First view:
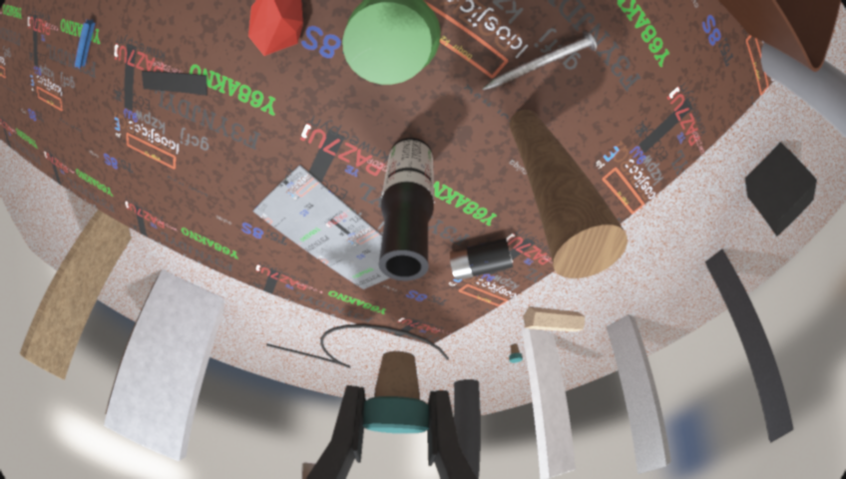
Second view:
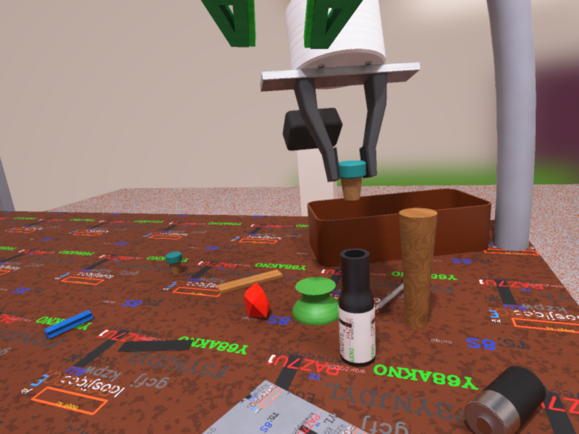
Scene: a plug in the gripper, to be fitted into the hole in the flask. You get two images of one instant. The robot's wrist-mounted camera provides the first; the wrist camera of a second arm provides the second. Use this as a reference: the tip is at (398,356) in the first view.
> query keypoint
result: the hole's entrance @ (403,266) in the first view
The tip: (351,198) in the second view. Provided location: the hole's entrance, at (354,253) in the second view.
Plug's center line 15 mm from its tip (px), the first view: (396,396)
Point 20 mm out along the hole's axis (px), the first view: (401,305)
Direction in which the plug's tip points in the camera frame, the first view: [0.01, -0.74, 0.68]
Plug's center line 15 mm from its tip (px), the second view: (351,178)
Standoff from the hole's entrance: 42.7 mm
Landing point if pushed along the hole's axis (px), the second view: (353,252)
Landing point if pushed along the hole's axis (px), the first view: (403,262)

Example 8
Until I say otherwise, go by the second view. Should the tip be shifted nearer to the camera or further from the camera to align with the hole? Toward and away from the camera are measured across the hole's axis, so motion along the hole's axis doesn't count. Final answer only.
Nearer

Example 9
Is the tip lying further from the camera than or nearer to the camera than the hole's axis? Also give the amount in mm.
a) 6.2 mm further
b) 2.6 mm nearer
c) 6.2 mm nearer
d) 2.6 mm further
d

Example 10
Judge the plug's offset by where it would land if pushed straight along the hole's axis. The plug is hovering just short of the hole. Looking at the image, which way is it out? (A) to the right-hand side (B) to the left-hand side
B

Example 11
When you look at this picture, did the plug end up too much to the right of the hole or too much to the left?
left
